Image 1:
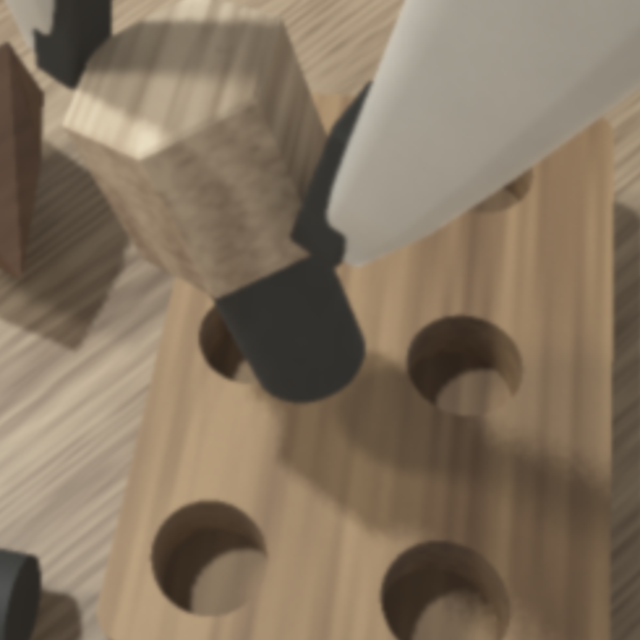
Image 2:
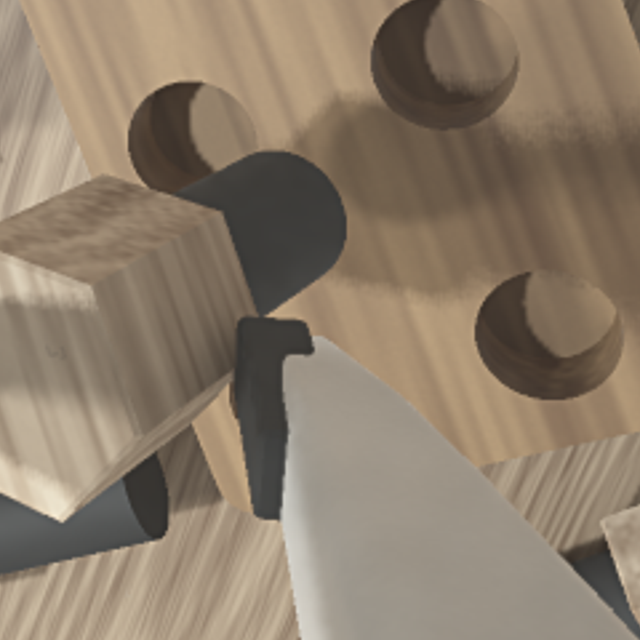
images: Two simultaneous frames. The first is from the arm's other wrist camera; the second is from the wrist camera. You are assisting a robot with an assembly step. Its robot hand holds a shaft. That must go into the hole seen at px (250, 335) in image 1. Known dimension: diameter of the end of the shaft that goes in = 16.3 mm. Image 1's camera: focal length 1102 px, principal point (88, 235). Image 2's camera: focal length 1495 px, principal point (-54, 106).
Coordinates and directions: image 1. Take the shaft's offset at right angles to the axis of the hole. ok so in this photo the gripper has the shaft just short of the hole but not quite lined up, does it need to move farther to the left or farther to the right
farther to the left

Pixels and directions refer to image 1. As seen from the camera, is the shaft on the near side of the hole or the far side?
near

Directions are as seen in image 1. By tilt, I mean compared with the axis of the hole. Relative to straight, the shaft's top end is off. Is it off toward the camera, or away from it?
away

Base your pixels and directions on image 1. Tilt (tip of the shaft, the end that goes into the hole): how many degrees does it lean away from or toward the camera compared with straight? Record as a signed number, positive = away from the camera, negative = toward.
-10°

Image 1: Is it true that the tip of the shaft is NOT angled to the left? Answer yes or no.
yes

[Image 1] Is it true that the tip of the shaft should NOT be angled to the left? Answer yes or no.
no
